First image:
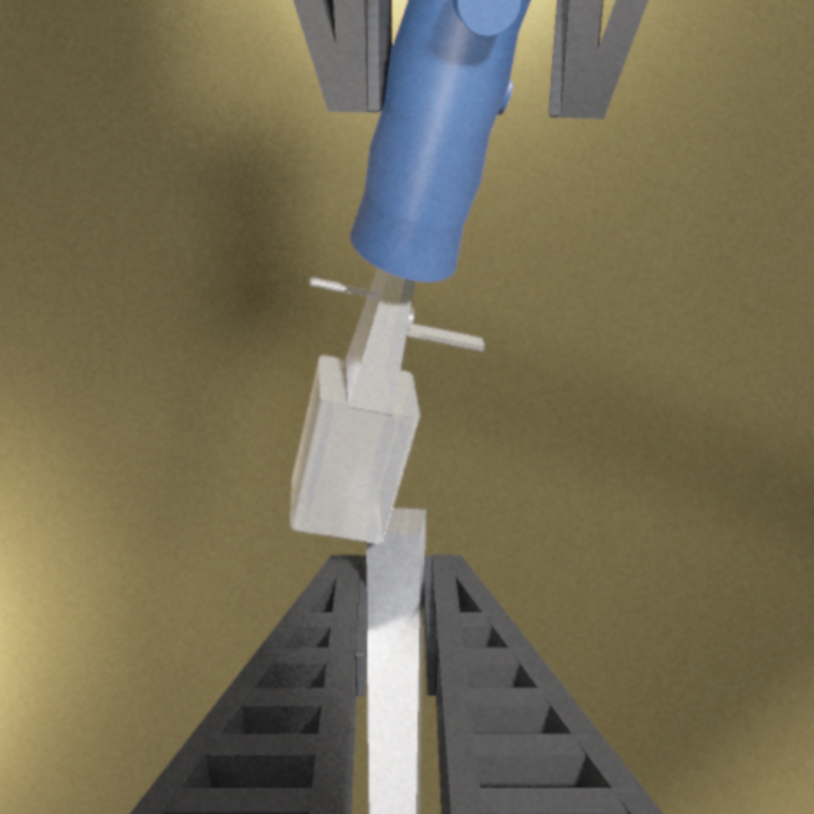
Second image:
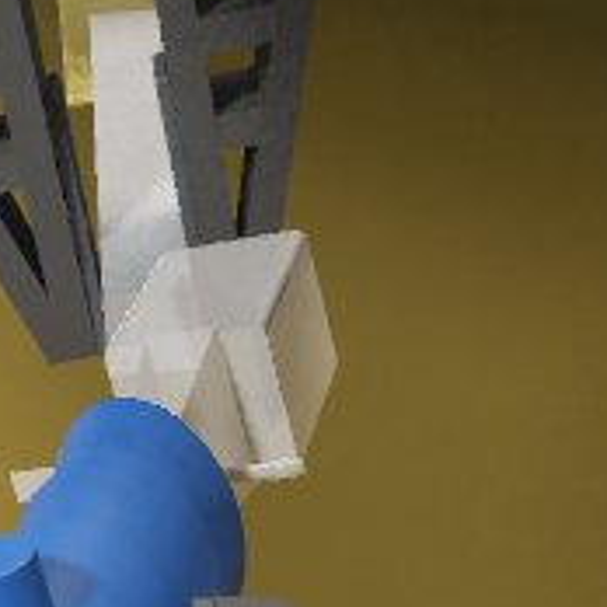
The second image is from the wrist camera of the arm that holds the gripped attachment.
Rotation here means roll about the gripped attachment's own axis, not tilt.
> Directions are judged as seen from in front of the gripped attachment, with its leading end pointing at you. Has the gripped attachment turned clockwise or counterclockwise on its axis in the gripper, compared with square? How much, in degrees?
Clockwise, 16 degrees
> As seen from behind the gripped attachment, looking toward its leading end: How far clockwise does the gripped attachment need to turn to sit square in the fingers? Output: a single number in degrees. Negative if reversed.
16
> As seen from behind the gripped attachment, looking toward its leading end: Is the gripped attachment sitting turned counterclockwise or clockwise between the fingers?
Counterclockwise
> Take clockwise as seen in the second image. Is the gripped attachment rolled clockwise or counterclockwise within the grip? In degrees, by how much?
Counterclockwise, 16 degrees
